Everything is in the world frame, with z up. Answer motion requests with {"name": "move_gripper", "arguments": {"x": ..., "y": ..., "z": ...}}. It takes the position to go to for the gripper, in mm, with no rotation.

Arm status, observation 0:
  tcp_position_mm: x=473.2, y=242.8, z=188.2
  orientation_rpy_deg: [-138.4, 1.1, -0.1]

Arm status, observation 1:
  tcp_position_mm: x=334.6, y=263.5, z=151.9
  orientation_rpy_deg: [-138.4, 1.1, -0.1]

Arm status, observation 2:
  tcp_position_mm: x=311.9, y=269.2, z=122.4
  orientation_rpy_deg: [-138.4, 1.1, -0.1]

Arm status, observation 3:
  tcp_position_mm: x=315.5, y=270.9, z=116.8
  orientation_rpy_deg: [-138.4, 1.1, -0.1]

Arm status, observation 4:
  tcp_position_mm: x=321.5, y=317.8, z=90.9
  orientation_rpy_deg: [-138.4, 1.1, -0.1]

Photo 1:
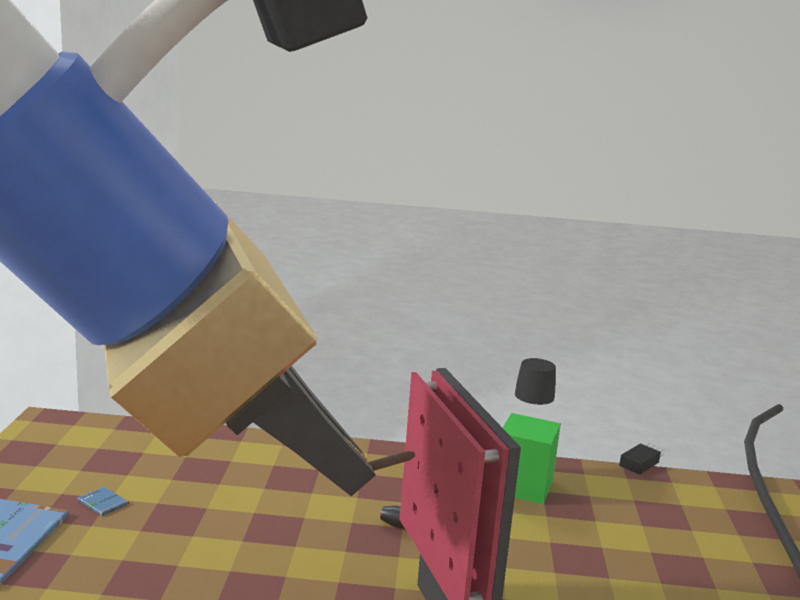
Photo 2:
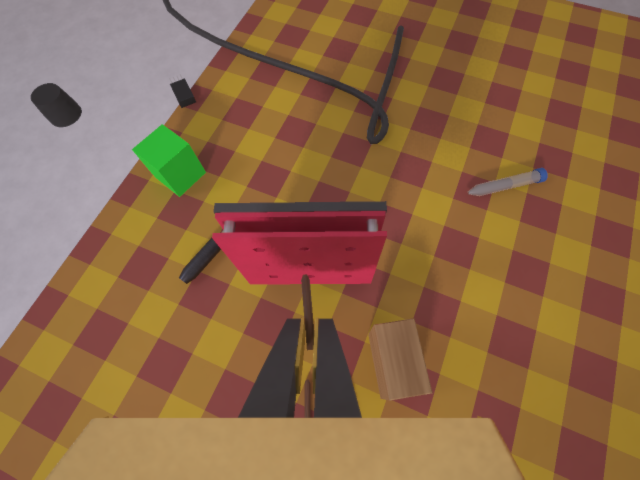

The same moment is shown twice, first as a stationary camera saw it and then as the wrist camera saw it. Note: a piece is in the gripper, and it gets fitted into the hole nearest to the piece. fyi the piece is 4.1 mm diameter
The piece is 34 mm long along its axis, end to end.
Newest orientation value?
[-138.4, 1.1, -0.1]
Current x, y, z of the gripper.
x=321.5, y=317.8, z=90.9
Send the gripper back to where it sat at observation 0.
{"name": "move_gripper", "arguments": {"x": 473.2, "y": 242.8, "z": 188.2}}
